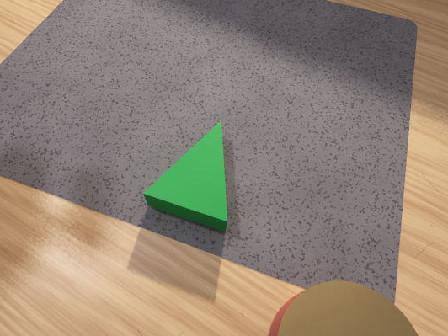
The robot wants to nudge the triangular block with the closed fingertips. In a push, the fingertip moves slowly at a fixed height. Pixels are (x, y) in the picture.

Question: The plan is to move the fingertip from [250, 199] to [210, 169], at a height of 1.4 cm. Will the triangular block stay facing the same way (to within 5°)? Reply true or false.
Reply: false

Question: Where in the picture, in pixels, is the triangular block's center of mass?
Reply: [198, 182]

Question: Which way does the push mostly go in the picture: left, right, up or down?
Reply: left
